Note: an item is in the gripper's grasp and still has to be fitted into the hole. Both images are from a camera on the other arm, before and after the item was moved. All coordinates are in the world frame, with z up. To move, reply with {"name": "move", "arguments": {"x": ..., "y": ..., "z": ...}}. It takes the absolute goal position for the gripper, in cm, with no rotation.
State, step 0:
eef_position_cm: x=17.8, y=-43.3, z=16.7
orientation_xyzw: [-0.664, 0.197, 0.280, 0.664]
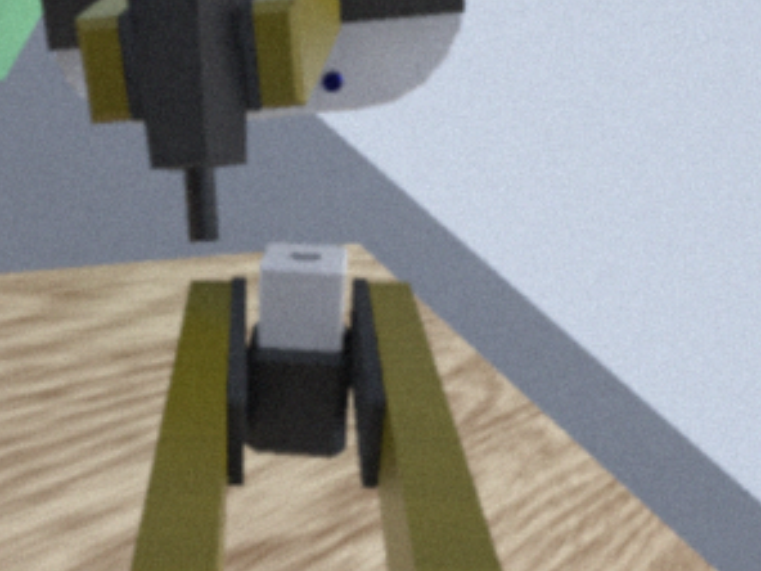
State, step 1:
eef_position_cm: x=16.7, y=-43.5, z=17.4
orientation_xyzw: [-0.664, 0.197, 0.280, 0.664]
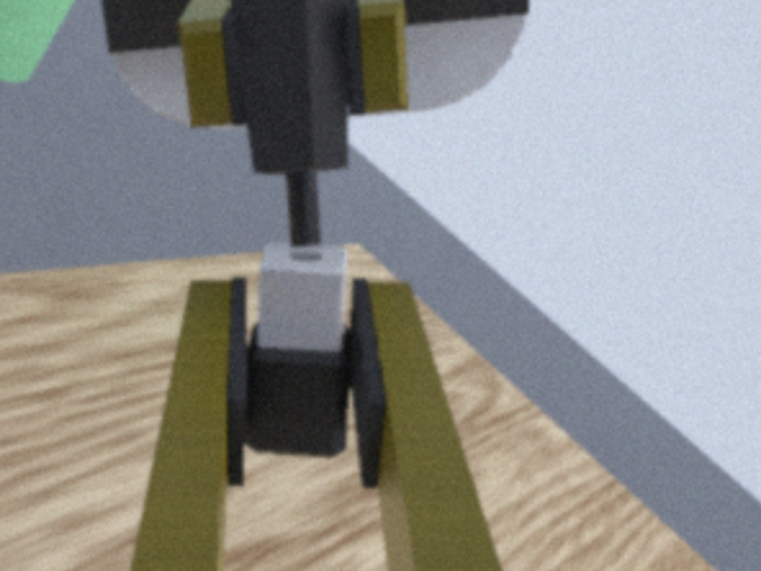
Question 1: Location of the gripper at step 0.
x=17.8, y=-43.3, z=16.7

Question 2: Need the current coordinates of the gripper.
x=16.7, y=-43.5, z=17.4

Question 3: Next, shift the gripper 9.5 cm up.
{"name": "move", "arguments": {"x": 16.7, "y": -43.5, "z": 26.9}}
